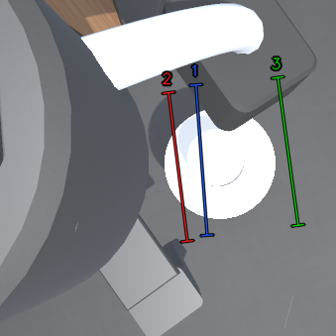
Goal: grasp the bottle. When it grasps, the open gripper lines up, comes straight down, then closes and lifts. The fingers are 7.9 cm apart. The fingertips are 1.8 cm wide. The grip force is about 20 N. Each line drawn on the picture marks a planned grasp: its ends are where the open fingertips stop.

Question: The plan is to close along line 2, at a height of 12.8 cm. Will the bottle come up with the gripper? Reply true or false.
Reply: false
